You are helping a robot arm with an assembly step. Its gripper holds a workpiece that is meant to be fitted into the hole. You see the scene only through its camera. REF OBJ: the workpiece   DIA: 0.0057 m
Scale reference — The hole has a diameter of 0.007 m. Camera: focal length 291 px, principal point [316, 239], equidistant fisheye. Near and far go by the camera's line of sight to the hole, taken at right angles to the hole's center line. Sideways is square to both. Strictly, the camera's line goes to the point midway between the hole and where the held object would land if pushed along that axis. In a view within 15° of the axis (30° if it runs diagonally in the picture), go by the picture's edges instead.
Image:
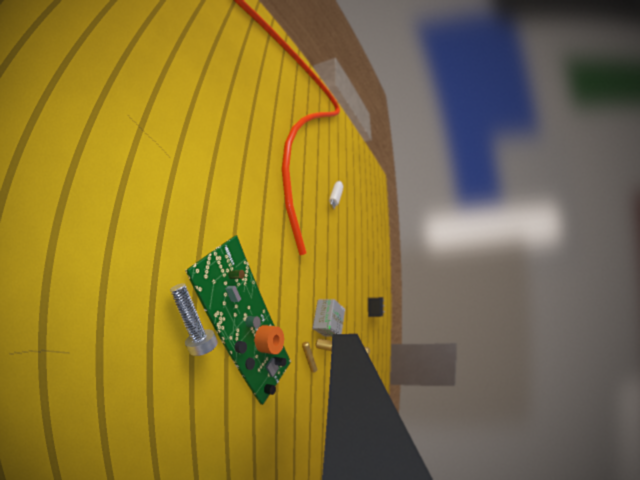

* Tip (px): [316, 343]
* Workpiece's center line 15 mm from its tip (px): [342, 348]
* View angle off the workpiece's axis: 75°
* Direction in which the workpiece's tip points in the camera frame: [-0.95, -0.10, 0.31]
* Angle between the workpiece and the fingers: 71°
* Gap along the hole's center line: 27 mm
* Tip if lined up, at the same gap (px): [315, 343]
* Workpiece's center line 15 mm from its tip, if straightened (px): [341, 344]
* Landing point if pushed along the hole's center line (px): [277, 339]
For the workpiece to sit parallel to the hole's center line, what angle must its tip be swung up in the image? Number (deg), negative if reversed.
-7
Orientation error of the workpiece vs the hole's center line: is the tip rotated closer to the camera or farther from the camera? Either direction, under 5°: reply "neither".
Closer
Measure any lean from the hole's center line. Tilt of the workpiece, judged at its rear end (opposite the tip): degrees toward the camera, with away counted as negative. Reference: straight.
-13°
